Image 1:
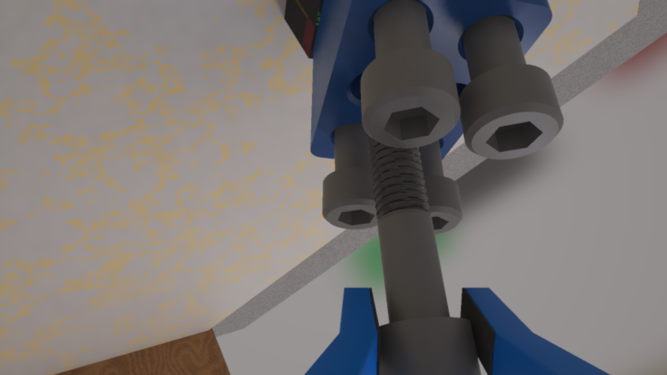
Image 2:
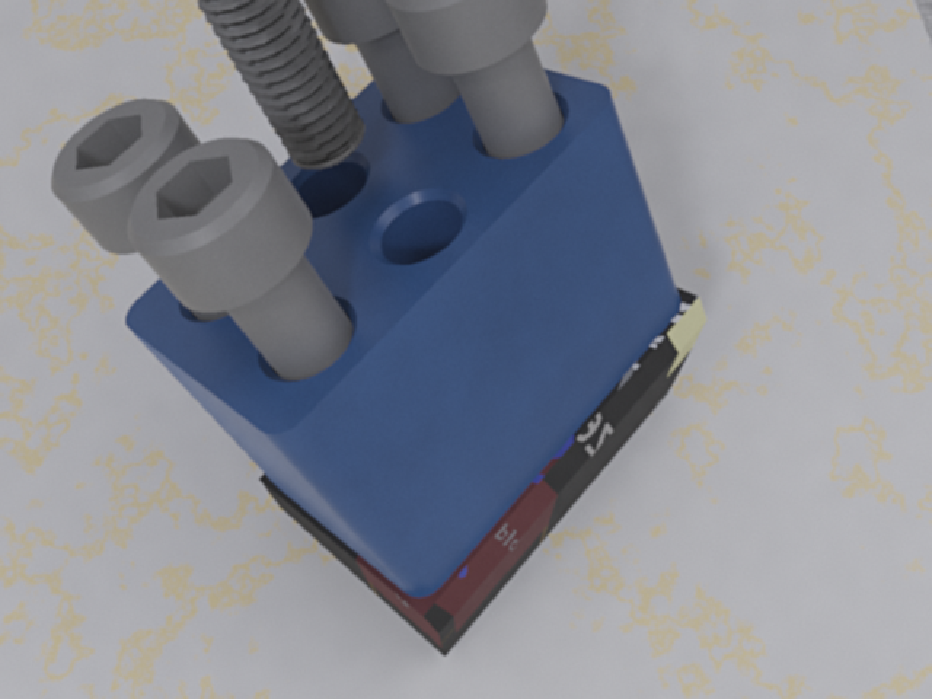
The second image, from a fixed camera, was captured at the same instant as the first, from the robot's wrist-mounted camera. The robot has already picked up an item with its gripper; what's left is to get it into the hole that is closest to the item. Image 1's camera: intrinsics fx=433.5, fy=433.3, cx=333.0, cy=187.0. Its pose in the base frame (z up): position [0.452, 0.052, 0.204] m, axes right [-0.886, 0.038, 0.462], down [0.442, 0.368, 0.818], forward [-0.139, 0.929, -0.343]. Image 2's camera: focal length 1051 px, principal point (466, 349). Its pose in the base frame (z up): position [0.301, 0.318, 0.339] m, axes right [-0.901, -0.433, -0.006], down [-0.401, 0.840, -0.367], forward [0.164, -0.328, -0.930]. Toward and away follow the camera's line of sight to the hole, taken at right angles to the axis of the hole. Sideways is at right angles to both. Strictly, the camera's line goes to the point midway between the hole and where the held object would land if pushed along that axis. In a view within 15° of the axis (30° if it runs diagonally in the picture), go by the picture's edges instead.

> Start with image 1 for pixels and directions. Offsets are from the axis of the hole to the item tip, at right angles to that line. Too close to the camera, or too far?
Too close.
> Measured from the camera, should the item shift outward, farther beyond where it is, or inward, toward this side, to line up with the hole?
Outward
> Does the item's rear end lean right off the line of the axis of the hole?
yes
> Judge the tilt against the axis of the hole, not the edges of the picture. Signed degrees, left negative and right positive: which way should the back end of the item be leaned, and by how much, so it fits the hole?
-3°
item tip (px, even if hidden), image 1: (386, 104)
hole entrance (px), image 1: (373, 90)
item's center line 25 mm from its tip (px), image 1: (394, 154)
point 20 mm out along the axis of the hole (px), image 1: (375, 127)
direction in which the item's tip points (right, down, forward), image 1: [-0.06, -0.88, 0.48]
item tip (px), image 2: (328, 142)
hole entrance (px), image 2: (326, 184)
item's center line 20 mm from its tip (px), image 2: (291, 77)
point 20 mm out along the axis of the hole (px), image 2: (287, 122)
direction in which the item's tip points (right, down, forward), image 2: [0.32, 0.59, 0.74]
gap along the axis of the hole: 10.8 mm
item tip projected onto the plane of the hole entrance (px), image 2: (348, 175)
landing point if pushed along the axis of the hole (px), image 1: (384, 84)
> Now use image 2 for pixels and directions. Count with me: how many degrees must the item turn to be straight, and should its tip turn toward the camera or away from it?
3 degrees, toward the camera.
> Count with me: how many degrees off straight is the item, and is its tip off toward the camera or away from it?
3 degrees, away from the camera.
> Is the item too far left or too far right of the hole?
right
